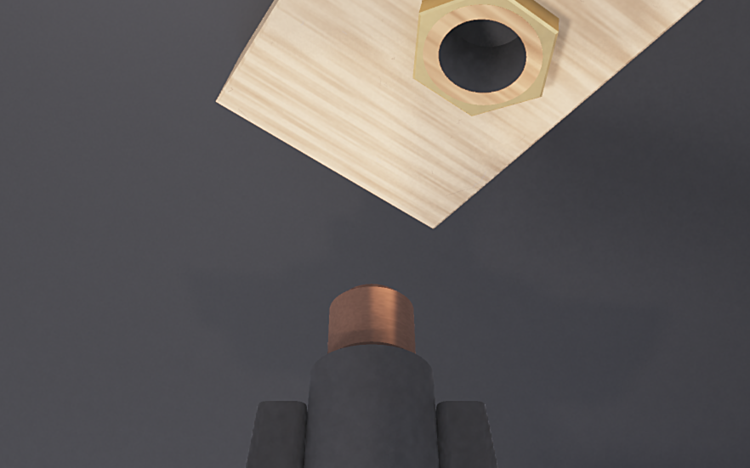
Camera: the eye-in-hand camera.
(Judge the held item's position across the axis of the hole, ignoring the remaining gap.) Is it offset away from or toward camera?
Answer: Away
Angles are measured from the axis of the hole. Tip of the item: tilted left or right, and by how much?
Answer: Left by 11°
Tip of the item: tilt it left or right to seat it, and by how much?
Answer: Right by 11°
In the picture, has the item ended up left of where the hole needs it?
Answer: Yes
